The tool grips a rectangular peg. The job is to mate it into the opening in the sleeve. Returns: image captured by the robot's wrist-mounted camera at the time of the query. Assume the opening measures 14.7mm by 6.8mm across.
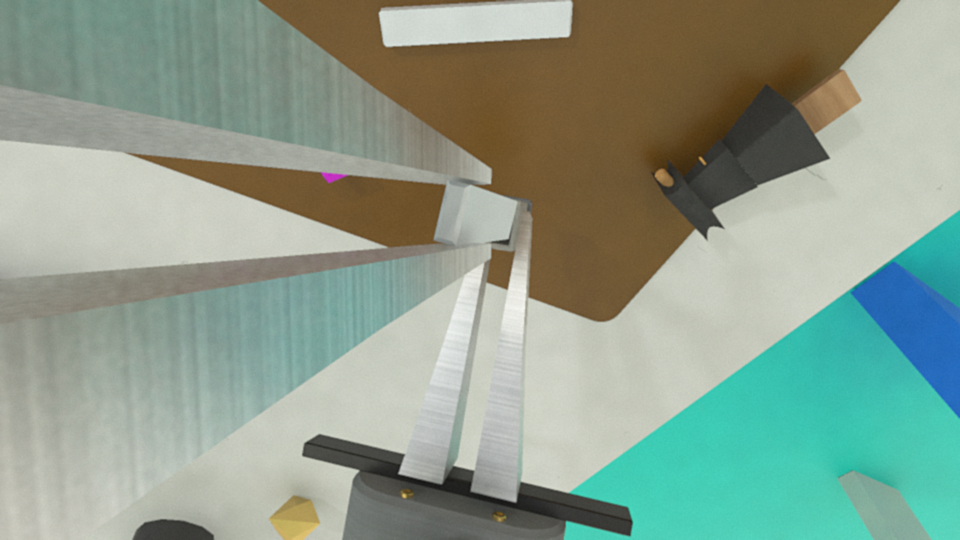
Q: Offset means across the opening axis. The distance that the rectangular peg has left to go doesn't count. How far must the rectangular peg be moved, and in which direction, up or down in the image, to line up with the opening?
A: 2.2 mm down
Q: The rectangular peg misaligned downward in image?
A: No
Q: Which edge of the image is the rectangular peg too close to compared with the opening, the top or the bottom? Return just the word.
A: top
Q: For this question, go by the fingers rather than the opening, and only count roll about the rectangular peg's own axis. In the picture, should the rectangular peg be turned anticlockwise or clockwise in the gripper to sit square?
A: anticlockwise
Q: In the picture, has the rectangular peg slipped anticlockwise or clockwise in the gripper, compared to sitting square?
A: clockwise
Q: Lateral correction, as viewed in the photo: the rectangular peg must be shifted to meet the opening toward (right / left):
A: Left
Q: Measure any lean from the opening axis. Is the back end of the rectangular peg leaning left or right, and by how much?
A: Left, 2°
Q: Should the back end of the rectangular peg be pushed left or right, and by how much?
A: Right, 2°
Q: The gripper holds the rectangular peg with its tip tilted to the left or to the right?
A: The tip is tilted to the right.
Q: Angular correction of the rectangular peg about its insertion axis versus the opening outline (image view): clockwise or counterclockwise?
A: counterclockwise
